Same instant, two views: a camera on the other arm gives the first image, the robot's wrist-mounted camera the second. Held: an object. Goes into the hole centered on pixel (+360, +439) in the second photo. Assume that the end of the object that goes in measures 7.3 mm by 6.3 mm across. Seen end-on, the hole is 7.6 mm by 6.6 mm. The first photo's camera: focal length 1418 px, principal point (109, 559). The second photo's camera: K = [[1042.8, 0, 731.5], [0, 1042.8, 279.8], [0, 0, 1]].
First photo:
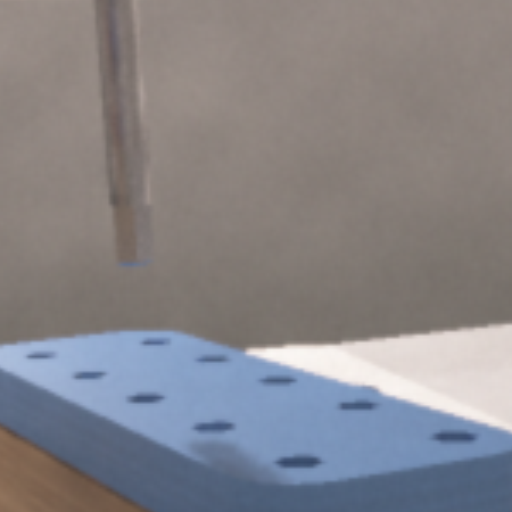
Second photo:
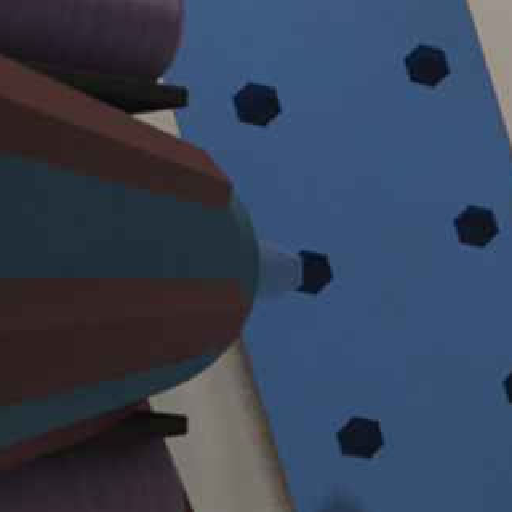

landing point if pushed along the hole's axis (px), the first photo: (141, 400)
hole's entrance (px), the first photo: (214, 426)
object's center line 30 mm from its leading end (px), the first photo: (122, 79)
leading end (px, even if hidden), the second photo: (277, 271)
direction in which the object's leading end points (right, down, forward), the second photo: [-0.23, 0.00, 0.97]
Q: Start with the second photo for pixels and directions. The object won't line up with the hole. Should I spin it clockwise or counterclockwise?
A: Spin it 17° counterclockwise.
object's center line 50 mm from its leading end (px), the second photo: (167, 267)
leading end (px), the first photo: (135, 262)
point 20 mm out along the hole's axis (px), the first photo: (210, 302)
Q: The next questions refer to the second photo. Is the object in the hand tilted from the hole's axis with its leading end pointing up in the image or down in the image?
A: up
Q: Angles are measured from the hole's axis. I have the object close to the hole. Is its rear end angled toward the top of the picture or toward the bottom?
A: Bottom
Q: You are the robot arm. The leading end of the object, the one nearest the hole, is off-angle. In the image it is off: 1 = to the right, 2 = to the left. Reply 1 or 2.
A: 1
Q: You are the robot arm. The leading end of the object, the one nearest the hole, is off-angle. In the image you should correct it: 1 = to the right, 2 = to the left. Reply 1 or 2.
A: 2
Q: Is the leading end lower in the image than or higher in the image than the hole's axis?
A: higher
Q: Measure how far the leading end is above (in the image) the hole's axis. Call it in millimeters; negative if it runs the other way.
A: 24.7
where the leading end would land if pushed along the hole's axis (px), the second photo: (302, 282)
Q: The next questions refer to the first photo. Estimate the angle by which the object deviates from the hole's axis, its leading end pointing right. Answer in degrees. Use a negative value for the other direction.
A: 1
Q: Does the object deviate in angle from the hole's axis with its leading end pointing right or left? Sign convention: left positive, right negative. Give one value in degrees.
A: -1
